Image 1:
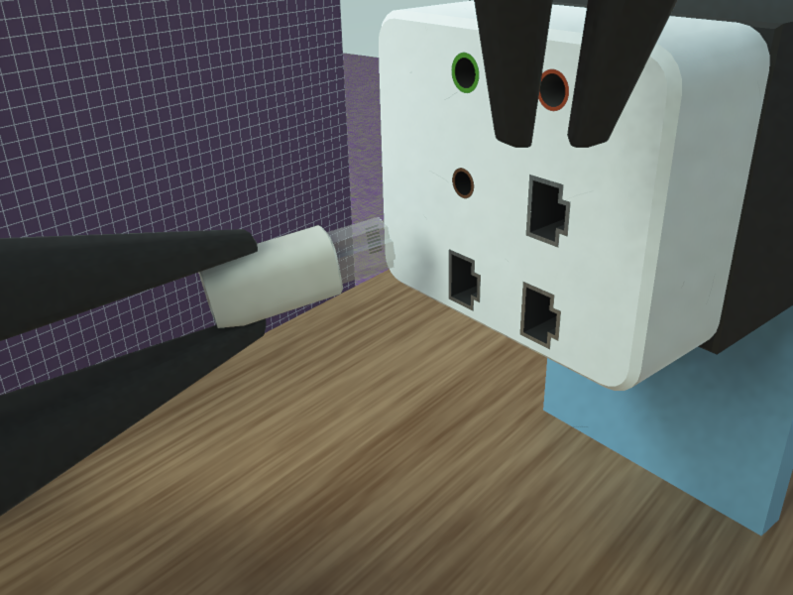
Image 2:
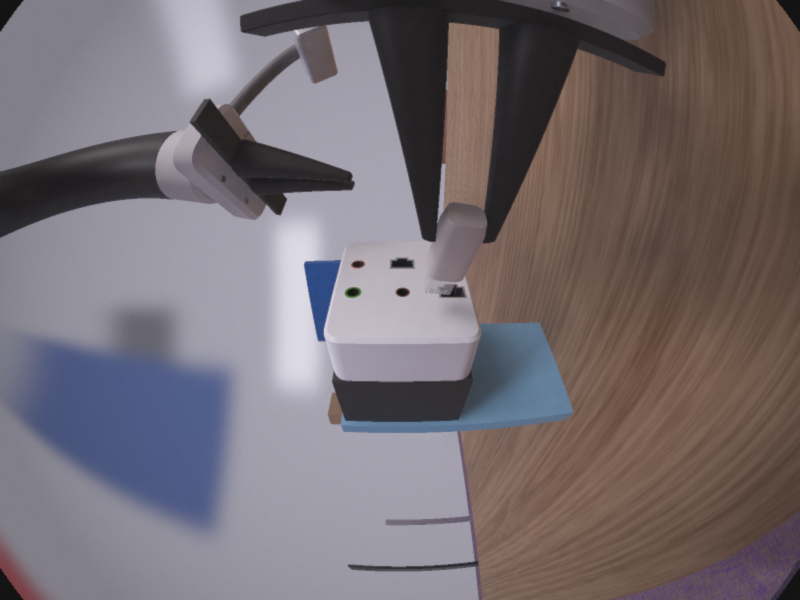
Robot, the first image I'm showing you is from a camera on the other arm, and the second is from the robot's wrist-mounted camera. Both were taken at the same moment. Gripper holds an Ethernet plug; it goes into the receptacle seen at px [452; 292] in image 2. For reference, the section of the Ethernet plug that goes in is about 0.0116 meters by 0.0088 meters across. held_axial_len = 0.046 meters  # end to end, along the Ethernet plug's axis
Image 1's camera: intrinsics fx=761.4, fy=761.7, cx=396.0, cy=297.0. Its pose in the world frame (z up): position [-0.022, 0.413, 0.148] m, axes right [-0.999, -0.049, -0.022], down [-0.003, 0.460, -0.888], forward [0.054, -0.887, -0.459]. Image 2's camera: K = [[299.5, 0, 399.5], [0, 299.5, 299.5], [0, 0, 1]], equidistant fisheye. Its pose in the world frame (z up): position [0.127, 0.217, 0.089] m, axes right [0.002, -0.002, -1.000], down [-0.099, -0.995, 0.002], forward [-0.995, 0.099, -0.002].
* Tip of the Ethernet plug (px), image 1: (386, 241)
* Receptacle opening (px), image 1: (461, 280)
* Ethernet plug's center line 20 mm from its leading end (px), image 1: (312, 265)
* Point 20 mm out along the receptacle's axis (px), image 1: (401, 304)
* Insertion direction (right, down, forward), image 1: [0.77, -0.31, 0.56]
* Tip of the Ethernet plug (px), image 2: (436, 288)
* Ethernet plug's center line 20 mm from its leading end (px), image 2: (448, 261)
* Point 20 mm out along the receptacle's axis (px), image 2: (456, 260)
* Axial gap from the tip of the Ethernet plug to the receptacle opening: 14 mm
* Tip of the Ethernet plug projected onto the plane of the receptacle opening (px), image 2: (434, 309)
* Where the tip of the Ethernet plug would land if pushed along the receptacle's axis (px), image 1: (427, 227)
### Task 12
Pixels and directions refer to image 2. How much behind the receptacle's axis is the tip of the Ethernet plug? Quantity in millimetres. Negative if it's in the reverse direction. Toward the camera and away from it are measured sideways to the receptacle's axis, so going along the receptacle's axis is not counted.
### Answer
-15
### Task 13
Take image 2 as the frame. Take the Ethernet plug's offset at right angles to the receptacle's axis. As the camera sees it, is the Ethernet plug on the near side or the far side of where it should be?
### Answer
the near side
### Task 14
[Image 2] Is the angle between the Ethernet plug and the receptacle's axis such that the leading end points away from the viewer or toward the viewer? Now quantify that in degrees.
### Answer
15 deg away
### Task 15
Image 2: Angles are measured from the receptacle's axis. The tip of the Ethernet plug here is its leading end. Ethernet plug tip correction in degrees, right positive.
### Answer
11
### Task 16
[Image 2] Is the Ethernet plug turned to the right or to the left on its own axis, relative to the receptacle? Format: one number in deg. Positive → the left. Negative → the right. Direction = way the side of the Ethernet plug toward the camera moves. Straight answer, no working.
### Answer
0
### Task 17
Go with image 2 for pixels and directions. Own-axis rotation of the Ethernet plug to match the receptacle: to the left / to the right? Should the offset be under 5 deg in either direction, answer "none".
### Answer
none
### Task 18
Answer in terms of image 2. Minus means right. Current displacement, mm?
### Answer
8 mm
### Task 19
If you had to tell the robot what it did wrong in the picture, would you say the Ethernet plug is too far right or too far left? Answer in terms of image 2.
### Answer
I'd say it's too far left.
